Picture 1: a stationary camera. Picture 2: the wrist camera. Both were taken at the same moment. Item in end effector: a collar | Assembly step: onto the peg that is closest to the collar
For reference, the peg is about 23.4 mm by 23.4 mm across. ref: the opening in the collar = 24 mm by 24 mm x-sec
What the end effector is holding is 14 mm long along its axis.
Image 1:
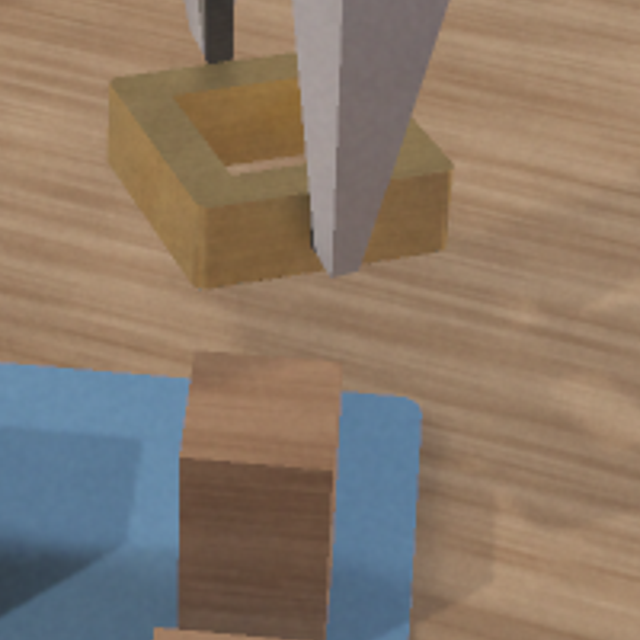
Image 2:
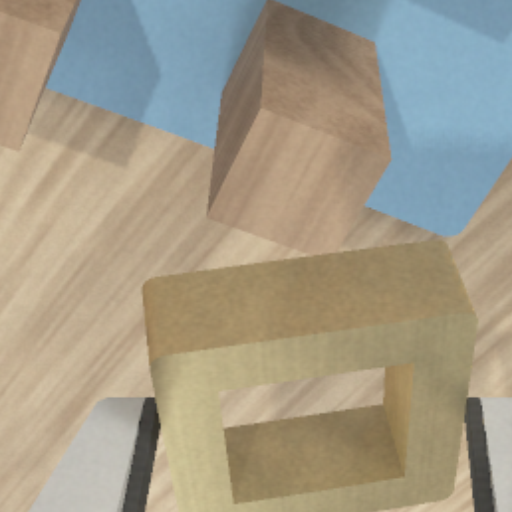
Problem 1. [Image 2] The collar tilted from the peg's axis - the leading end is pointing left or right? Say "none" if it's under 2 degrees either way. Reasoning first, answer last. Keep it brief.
Leading end at [300, 361]
10 mm back along its center line: [313, 416]
If it were straight, that would be at [301, 412]
The difference has a component of 12.5 px right
At about 7.66 px/mm, that's 12.5 / 7.66 = 1.6 mm
Its back end leans asin(1.6 / 10) = 9° that way, so its leading end points left
Answer: left
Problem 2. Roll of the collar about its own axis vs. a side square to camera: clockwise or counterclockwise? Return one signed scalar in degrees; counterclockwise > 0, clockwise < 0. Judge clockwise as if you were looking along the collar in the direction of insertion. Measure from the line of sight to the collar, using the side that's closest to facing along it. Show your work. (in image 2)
Across its leading end, its midline runs from [158, 381] to [438, 341]
Square to the camera, that would run from [162, 393] to [438, 329]
So it's rolled about 7° clockwise
Answer: -7
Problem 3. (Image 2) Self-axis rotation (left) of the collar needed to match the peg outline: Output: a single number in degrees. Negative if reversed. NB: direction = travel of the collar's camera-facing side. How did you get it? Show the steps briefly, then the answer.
Across its leading end, its midline runs from [158, 381] to [438, 341]
Matched to the peg, that would run from [166, 336] to [421, 383]
So it's rolled about 26° left
Answer: -26
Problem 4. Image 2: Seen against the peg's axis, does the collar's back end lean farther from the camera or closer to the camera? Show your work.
Leading end at [300, 361]
10 mm back along its center line: [313, 416]
If it were straight, that would be at [301, 412]
The difference has a component of 5.0 px farther from the camera
At about 5.36 px/mm, that's 5.0 / 5.36 = 0.9 mm
Its back end leans asin(0.9 / 10) = 5° that way, so its leading end points closer to the camera
Answer: farther
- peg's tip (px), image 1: [262, 408]
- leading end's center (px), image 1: [272, 203]
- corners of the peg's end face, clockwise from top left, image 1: [194, 349], [342, 362], [333, 470], [179, 457]
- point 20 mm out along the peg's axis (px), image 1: [265, 314]
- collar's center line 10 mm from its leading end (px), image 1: [276, 144]
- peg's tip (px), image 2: [297, 188]
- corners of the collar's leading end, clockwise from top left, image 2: [139, 277], [449, 236], [429, 427], [175, 466]
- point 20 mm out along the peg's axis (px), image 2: [297, 260]
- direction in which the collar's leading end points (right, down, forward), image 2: [-0.20, -0.72, 0.67]
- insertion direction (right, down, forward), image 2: [-0.05, -0.66, 0.75]
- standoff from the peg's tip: 41.9 mm
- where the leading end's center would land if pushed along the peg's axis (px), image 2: [299, 193]
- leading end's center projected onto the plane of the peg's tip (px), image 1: [266, 406]
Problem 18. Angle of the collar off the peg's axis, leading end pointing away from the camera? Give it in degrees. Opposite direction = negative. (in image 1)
-11
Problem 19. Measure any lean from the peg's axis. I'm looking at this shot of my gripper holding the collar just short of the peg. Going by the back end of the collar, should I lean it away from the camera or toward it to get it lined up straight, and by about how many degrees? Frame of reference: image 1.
Toward the camera, 11°
